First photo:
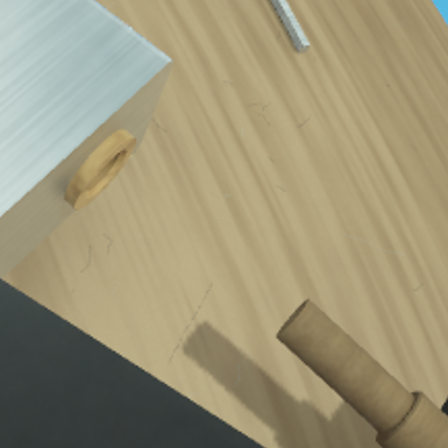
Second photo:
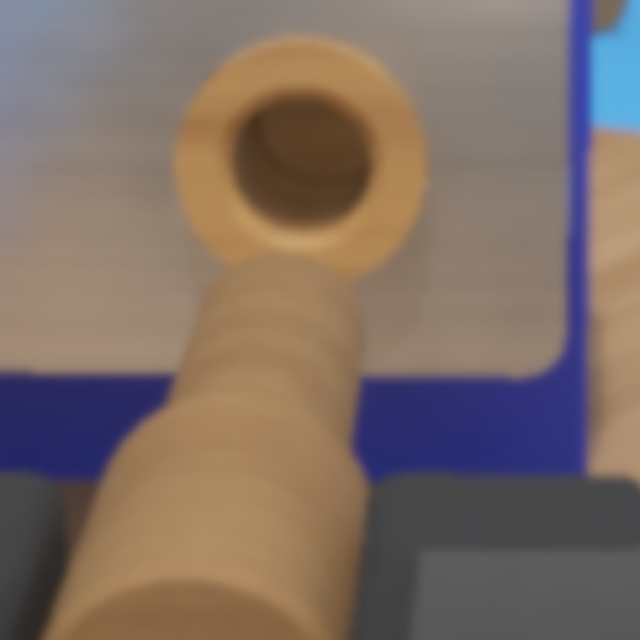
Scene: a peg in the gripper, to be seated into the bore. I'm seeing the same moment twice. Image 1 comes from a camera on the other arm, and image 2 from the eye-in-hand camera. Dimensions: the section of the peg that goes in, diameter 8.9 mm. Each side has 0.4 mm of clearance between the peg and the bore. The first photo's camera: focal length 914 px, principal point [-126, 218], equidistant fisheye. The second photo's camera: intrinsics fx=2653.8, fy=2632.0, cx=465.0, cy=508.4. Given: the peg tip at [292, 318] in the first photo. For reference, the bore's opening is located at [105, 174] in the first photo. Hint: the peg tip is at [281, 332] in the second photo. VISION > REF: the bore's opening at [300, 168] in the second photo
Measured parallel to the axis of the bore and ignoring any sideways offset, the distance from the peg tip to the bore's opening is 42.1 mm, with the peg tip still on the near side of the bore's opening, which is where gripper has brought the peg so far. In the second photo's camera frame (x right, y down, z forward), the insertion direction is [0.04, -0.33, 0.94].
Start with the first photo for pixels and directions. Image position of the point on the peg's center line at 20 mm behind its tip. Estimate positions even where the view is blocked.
[372, 392]
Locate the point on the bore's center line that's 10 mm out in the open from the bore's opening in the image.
[147, 210]
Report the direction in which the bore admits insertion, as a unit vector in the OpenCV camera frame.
[-0.68, -0.65, 0.35]
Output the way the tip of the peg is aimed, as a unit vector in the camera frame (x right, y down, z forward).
[-0.70, -0.64, 0.30]
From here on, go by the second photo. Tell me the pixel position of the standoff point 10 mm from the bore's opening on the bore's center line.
[284, 201]
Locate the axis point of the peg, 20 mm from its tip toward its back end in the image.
[249, 467]
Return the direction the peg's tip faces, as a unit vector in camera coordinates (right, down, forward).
[0.01, -0.37, 0.93]
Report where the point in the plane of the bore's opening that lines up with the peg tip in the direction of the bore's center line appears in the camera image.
[347, 166]
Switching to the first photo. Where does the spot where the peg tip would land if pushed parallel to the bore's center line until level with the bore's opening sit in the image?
[117, 163]
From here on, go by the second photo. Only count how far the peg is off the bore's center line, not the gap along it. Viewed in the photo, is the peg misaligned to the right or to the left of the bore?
Right
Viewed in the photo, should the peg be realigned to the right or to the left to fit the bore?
Left
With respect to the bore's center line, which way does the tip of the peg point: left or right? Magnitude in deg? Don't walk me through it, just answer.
2° left
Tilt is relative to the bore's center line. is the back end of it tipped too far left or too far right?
right
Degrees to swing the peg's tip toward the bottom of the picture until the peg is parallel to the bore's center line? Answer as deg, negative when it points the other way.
+2
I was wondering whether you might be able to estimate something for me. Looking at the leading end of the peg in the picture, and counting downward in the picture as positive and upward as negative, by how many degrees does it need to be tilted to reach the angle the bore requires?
+2°
